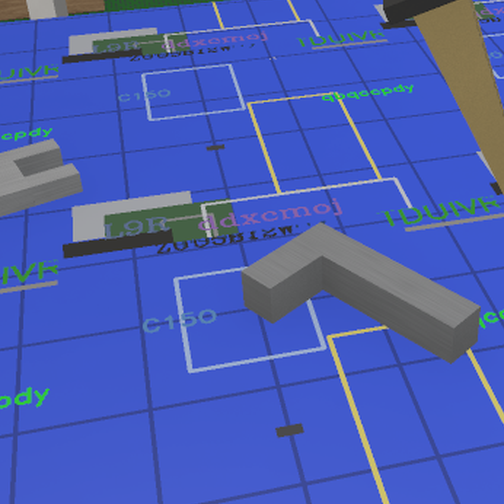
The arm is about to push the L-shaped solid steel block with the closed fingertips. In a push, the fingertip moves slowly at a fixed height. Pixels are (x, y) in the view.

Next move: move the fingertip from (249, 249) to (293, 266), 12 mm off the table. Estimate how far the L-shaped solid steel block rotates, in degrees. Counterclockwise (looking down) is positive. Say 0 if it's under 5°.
0
